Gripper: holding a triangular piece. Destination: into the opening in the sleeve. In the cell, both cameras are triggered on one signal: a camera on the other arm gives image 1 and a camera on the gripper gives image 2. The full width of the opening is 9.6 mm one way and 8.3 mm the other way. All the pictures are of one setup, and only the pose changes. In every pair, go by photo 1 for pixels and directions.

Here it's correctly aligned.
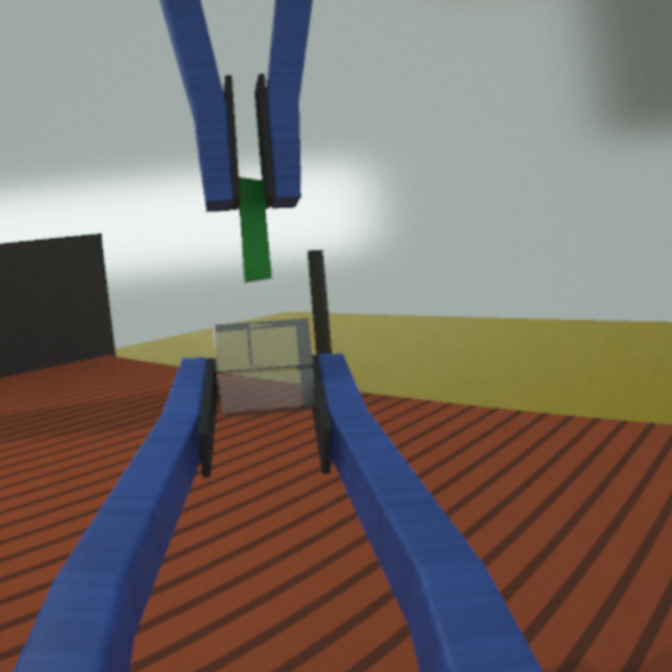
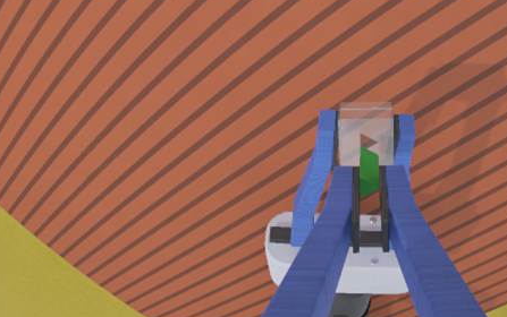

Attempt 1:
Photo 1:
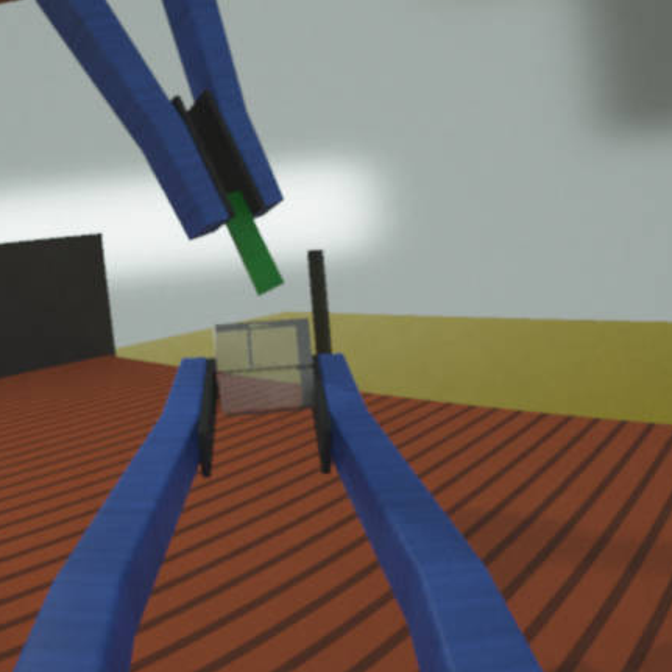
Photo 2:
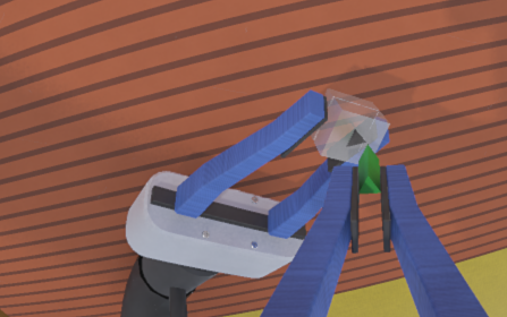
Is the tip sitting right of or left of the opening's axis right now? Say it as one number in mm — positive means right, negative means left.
3.7
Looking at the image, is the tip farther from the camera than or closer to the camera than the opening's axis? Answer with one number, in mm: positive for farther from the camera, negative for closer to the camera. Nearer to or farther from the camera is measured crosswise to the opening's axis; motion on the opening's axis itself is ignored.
-1.0
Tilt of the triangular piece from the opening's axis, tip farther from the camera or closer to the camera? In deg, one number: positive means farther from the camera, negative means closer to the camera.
4.1
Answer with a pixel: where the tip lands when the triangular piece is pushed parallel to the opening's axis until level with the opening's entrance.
(271, 324)
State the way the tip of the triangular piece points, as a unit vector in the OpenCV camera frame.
[0.43, 0.90, -0.05]

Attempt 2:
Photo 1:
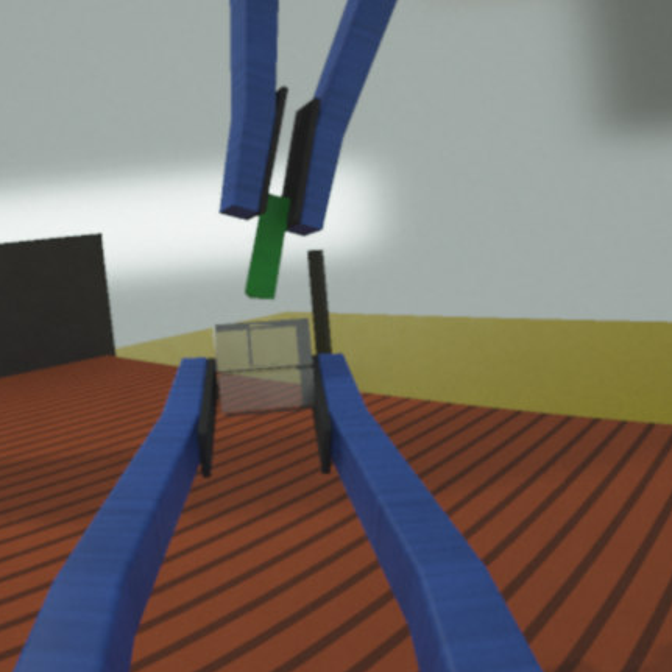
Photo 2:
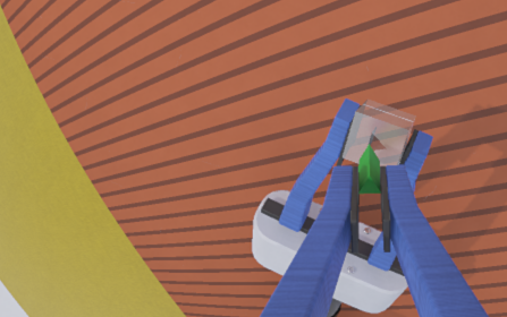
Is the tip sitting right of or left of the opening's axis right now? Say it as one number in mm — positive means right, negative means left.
0.1
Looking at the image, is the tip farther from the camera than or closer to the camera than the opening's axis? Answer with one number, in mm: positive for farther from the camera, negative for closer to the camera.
-2.2
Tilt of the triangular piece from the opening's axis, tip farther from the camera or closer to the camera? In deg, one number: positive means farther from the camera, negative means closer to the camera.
-0.9
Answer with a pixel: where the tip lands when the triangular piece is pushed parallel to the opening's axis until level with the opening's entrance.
(258, 324)
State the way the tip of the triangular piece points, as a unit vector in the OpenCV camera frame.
[-0.16, 0.97, -0.16]

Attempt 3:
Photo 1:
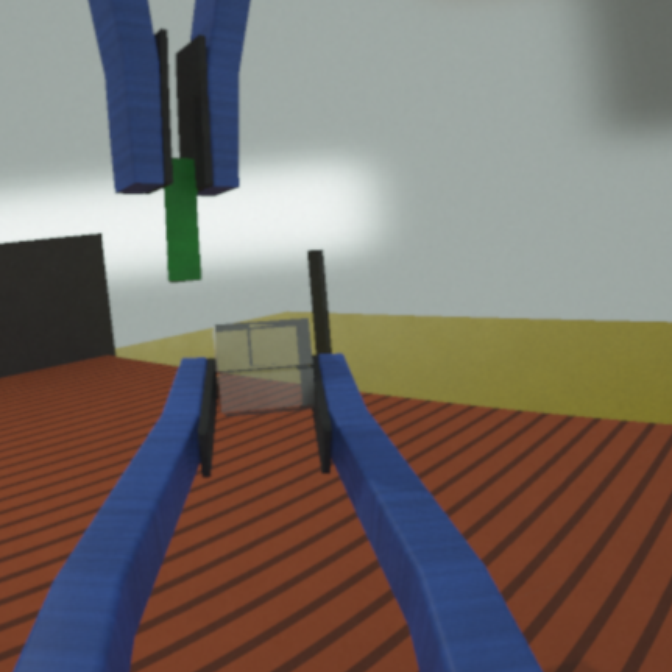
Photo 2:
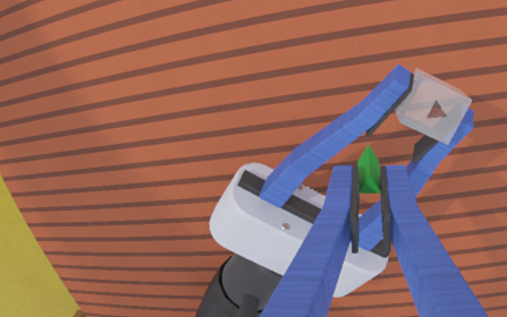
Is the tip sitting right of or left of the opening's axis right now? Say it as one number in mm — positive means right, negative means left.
-18.9
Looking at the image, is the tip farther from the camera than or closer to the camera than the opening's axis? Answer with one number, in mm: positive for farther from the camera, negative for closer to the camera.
-29.4
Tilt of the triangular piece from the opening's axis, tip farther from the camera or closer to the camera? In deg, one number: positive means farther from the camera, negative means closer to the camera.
5.1
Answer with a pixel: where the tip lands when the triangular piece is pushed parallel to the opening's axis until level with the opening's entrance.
(183, 319)
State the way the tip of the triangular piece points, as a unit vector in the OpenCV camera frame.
[0.07, 1.00, -0.05]

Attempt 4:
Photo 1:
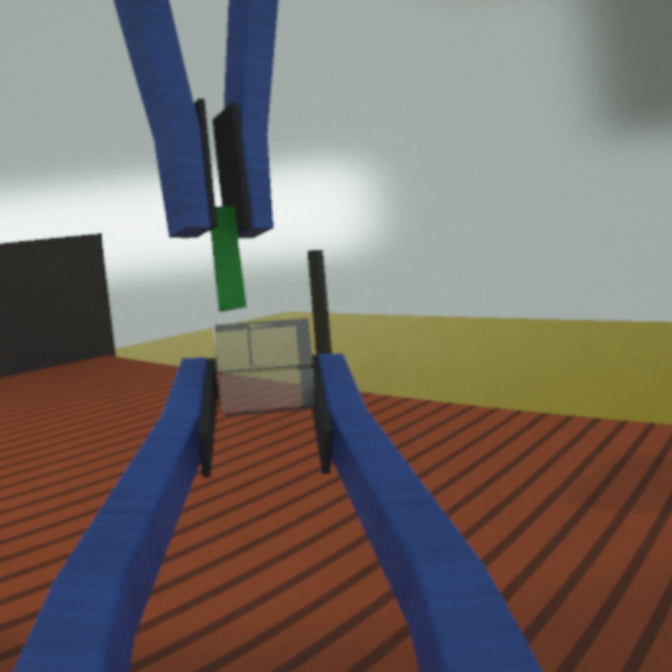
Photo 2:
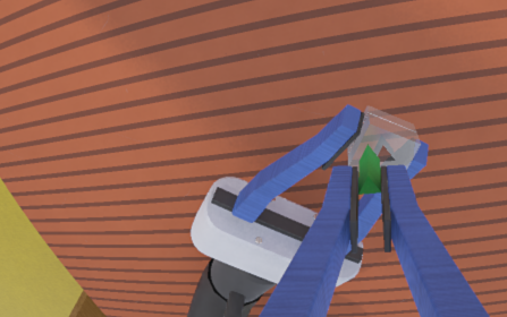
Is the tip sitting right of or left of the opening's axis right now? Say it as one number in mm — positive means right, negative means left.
-7.8
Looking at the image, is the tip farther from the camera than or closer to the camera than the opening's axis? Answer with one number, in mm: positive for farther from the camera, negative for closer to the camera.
-0.4
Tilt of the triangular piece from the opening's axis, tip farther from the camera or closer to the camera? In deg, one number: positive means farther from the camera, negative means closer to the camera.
0.0
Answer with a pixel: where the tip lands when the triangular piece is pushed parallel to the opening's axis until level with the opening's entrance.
(230, 327)
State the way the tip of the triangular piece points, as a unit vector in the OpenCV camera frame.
[0.13, 0.98, -0.14]

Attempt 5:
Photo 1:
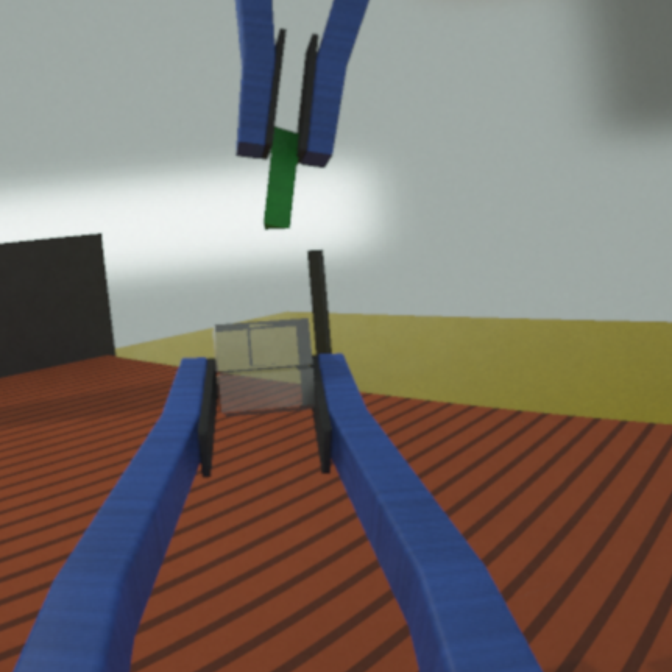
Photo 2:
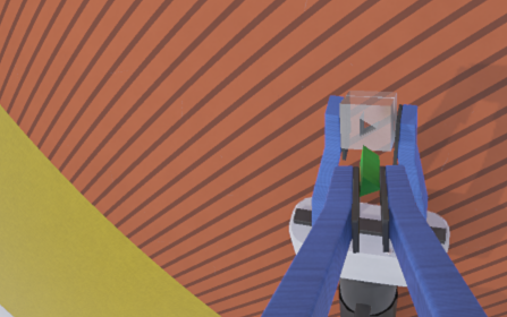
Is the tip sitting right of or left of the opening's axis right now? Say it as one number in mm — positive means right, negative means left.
6.3
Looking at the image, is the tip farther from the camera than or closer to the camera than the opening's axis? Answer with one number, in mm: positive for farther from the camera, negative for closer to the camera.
-0.9
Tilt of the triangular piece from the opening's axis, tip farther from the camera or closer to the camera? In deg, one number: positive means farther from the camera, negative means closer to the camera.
-0.2
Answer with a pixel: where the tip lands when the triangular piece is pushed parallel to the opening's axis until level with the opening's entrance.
(280, 323)
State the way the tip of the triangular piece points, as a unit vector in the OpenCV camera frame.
[-0.10, 0.98, -0.15]
